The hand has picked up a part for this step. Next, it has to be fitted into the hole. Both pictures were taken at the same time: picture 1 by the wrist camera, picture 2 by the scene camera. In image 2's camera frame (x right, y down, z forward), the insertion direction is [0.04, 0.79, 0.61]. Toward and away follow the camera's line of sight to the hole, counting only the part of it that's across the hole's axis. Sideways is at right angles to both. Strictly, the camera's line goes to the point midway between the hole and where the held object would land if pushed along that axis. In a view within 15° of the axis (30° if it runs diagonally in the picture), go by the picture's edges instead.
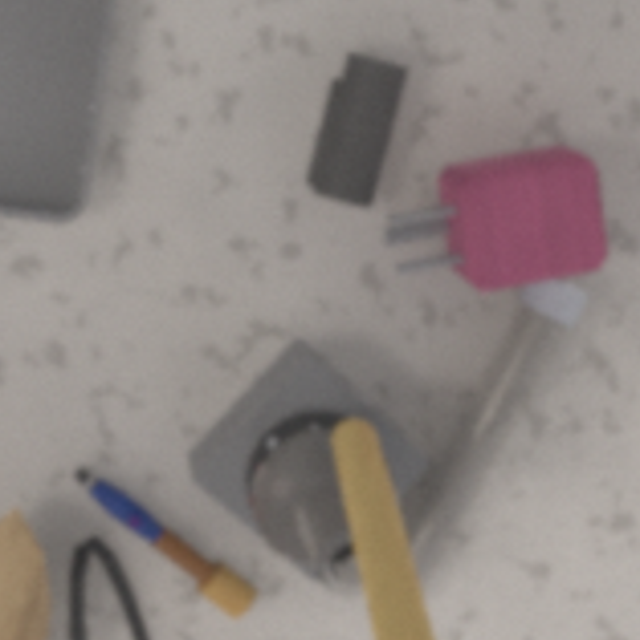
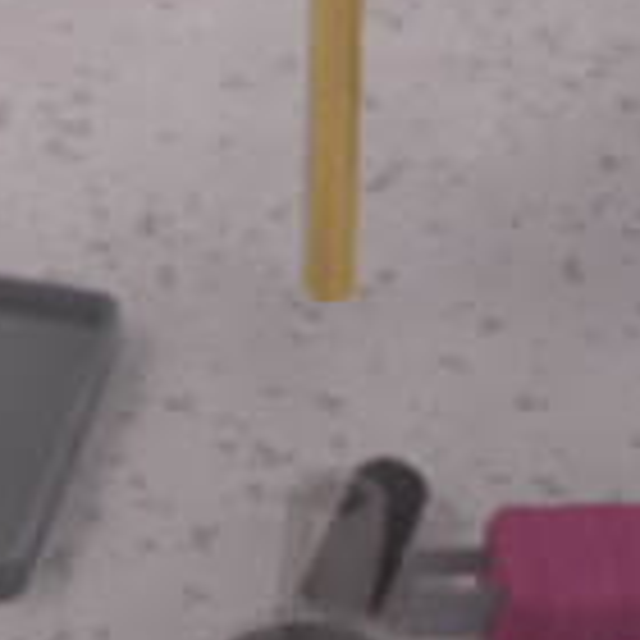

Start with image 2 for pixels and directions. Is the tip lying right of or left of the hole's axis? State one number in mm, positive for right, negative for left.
-6.1
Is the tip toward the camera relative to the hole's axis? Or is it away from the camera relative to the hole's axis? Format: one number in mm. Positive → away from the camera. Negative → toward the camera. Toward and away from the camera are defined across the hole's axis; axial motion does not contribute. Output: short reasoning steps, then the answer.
Image 2: tip at (327, 289), hole at (338, 496)
Image 1: tip at (354, 440), hole at (352, 564)
Let g be the gap along the axis, d the offset away from image 2's camera, and s the offset to the right in image 2
s ≈ -6.1 mm
In image 2 it looks 35.9 mm out along the axis: 0.79 g + 0.61 d = 35.9
In image 1 it looks -22.5 mm out along the axis: 0.41 g - 0.81 d + 0.42 s = -22.5
Solving: g = 19.0 mm, d = 34.2 mm
So: 34.2
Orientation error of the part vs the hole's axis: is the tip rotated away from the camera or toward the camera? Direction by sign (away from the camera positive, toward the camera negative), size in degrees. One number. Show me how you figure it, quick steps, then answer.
If it were straight, the part would be seen about 56° from end-on
It's seen about 54° from end-on
Its rear end leans 56 - 54 = 2° toward the camera, so its tip points away from the camera
So: 2
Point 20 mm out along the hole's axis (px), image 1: (368, 600)
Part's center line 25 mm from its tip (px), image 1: (366, 486)
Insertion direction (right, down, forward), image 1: [0.01, -0.24, 0.97]
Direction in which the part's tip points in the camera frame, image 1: [0.08, -0.28, 0.96]
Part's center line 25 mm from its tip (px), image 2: (331, 170)
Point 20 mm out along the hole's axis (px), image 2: (350, 401)
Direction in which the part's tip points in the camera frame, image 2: [0.12, 0.77, 0.62]
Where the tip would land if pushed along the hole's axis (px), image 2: (317, 376)
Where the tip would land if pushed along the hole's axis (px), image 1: (339, 413)
